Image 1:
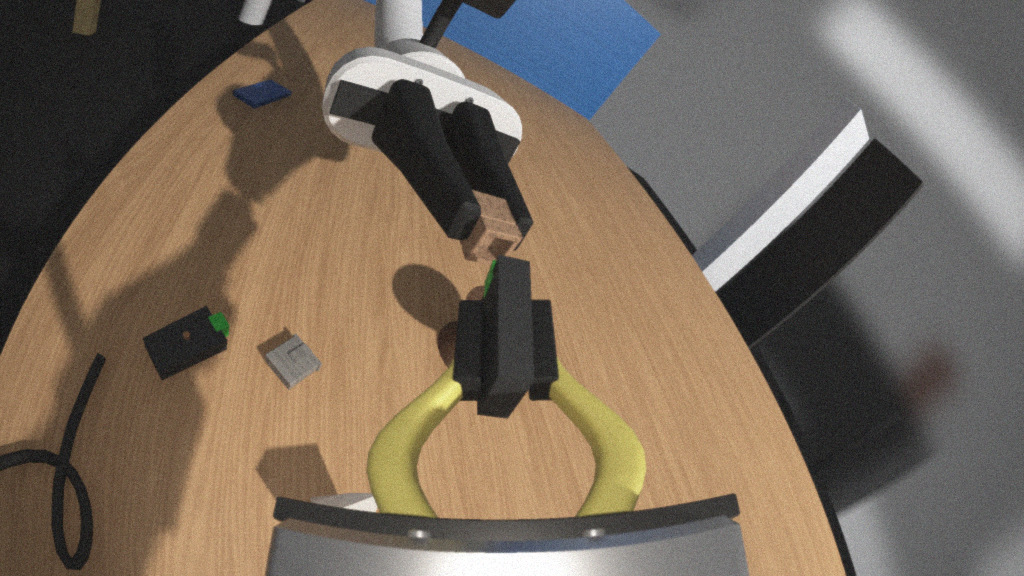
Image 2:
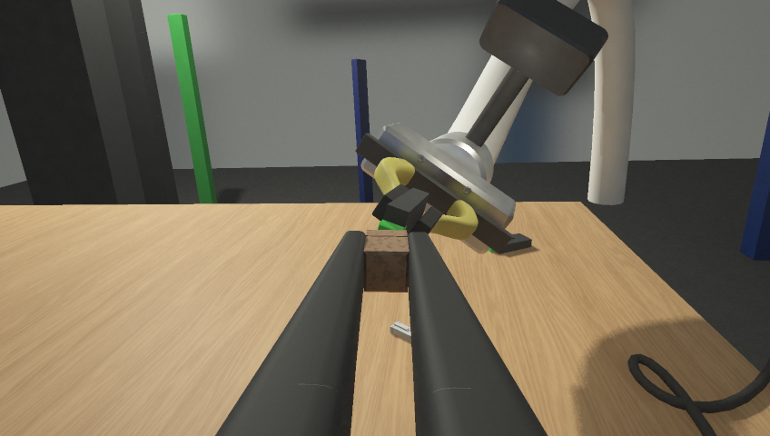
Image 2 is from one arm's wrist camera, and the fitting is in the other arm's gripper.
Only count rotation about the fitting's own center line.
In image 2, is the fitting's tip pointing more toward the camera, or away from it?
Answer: Toward

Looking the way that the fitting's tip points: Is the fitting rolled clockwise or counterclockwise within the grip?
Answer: Clockwise

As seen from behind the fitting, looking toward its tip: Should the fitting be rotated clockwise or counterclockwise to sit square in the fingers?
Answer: Counterclockwise

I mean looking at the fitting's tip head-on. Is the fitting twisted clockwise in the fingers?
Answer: No
